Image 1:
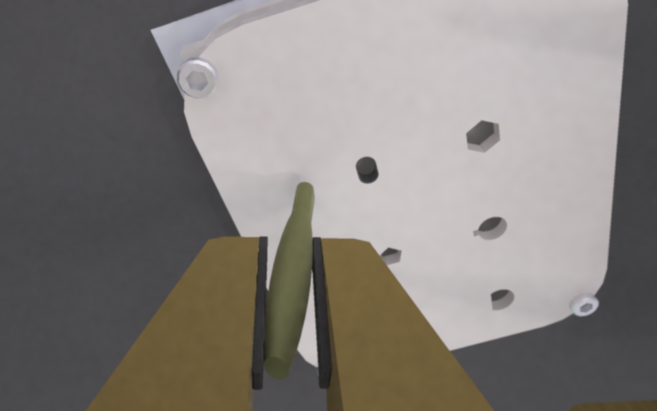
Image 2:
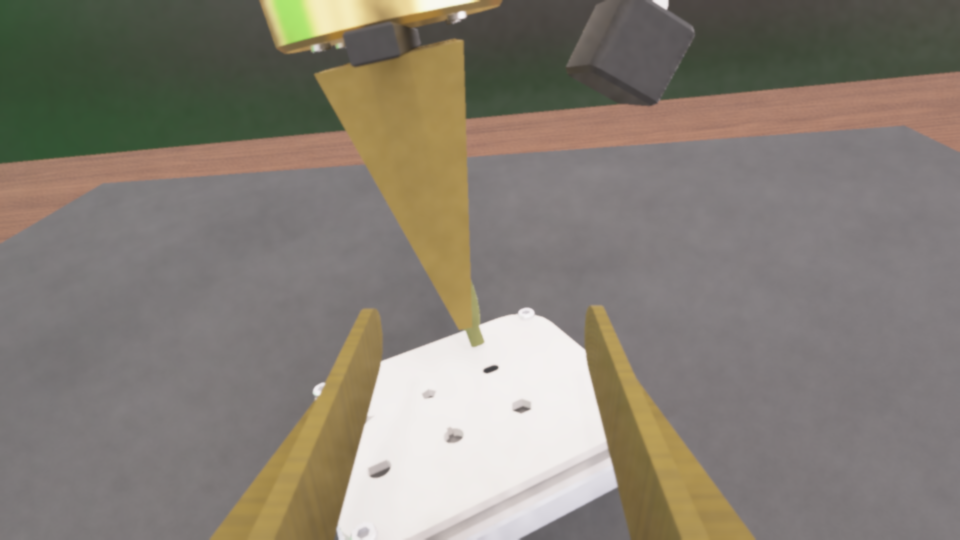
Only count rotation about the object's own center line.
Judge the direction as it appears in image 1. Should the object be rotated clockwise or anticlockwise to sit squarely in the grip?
clockwise

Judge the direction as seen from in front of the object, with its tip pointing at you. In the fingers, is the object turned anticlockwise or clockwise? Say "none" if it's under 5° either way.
clockwise
